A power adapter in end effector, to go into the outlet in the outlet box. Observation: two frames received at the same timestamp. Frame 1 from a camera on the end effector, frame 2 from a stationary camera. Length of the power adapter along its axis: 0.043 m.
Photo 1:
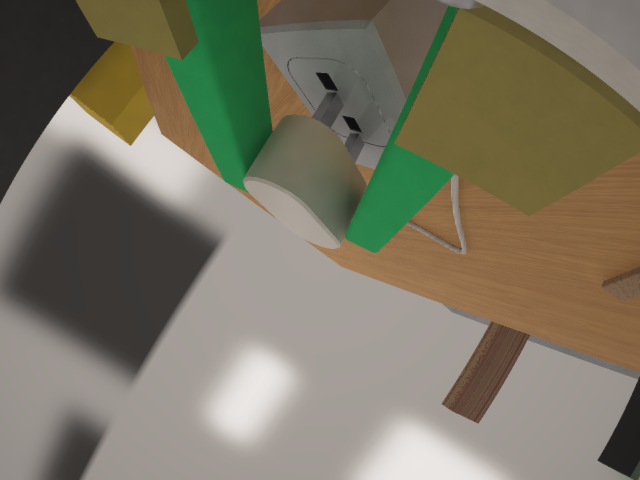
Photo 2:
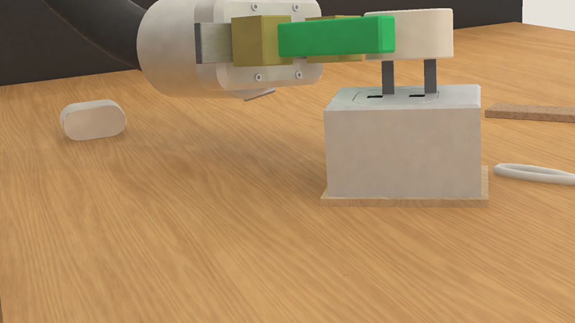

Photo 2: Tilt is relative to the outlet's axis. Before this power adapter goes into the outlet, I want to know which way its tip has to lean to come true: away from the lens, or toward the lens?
Away from the lens
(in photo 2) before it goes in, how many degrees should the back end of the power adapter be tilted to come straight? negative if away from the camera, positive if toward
+9°
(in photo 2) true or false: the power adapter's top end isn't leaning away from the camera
false
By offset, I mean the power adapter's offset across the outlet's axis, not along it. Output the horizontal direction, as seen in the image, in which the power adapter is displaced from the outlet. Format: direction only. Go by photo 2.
right
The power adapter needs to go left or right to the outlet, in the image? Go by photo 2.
Left
